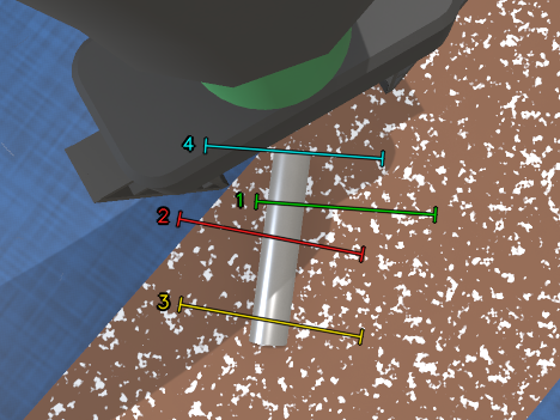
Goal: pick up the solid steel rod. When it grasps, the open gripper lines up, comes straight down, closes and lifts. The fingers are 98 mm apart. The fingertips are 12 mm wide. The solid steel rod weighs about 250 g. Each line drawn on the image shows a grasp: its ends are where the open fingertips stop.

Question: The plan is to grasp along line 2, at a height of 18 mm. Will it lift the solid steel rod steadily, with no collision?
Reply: No
